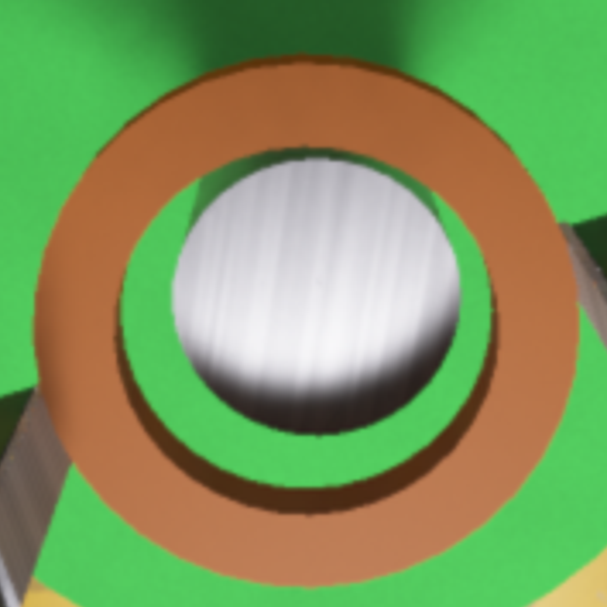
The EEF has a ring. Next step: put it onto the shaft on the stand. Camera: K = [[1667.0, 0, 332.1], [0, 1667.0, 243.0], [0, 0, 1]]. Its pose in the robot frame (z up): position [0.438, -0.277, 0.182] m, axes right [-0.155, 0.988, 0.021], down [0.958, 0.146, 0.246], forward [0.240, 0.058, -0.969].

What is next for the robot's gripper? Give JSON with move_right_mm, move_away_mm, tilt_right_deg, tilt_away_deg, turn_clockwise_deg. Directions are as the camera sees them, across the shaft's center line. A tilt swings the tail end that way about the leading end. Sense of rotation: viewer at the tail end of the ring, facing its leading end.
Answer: {"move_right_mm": 0.9, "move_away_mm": 0.9, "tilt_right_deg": 0, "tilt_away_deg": 0, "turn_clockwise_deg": 0}
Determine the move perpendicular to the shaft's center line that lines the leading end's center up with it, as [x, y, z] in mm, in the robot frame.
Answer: [0.8, 1.1, 0.0]
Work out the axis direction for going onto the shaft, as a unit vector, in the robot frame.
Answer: [0.00, 0.00, -1.00]
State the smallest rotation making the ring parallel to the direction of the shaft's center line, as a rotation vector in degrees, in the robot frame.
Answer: [0, 0, 0]
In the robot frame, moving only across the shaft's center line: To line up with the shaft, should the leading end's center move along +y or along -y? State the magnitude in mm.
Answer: +y, 1.1 mm
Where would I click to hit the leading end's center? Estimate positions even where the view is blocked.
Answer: (306, 314)
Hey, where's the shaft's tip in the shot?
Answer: (317, 300)
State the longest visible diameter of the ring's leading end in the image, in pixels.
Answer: 523 px
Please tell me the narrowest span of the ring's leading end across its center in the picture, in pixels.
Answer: 500 px
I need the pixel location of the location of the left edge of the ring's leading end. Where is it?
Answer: (44, 322)
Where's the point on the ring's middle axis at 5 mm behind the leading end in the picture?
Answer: (307, 332)
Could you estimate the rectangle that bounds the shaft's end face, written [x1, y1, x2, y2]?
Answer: [173, 159, 460, 436]
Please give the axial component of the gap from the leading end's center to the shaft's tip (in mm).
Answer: 7.3 mm
